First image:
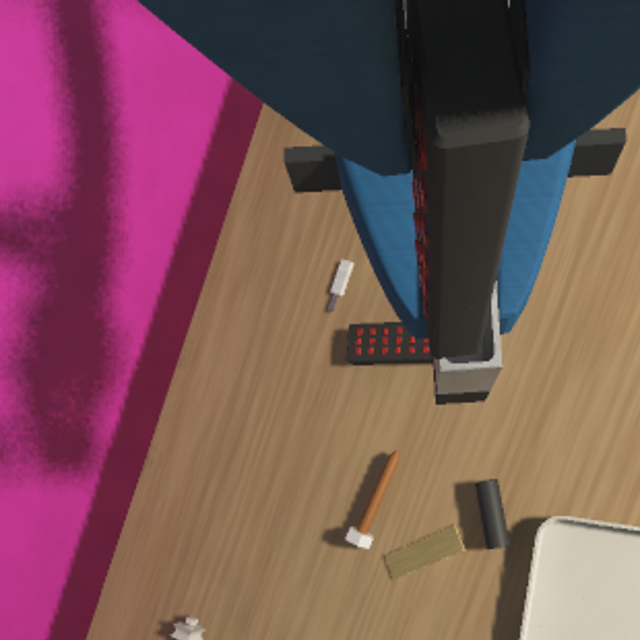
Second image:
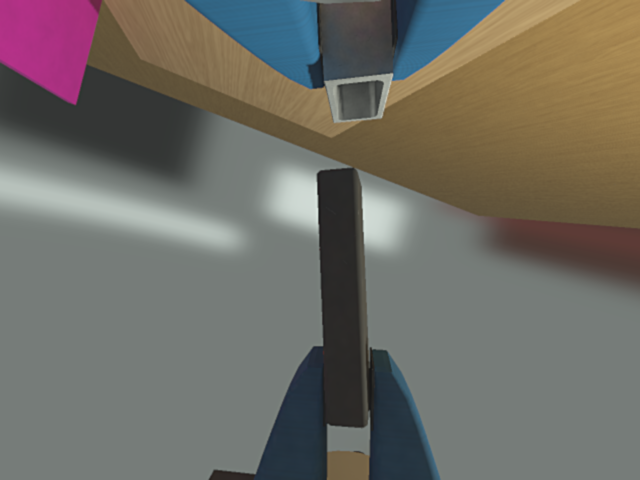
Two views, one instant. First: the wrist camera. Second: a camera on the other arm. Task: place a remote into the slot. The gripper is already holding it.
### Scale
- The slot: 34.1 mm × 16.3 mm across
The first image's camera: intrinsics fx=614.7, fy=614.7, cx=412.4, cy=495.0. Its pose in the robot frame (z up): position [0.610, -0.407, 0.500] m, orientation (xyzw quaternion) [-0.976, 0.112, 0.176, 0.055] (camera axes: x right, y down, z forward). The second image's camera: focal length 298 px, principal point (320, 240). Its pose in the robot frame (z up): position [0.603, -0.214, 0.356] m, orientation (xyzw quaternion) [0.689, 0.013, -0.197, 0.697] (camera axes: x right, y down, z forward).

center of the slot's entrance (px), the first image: (466, 311)
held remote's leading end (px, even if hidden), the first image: (448, 304)
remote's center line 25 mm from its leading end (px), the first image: (451, 260)
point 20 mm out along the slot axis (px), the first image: (471, 288)
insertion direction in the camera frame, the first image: [0.01, 0.04, 1.00]
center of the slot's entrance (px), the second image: (357, 103)
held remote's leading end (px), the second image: (341, 178)
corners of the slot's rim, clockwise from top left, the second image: (332, 85), (384, 79), (376, 117), (338, 121)
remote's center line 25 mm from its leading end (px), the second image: (343, 241)
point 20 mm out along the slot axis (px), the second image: (360, 158)
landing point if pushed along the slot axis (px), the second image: (337, 111)
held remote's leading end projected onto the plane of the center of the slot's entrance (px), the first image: (445, 332)

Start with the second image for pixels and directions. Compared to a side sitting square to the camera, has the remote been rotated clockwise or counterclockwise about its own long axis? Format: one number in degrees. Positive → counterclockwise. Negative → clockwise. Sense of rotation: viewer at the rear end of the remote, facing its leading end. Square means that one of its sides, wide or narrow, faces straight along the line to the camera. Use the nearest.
6

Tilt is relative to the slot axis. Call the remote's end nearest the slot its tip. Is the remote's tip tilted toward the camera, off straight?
No.

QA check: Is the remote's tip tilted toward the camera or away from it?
The tip is tilted 5° away from the camera.

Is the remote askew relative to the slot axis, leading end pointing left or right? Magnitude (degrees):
0°

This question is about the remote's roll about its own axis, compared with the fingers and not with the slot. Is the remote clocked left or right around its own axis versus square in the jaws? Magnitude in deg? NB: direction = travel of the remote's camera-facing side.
4° left

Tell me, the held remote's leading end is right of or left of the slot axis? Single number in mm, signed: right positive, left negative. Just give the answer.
-7.6

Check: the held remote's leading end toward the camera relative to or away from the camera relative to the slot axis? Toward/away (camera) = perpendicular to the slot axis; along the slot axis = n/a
away

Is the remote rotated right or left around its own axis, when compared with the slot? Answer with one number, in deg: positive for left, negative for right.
4
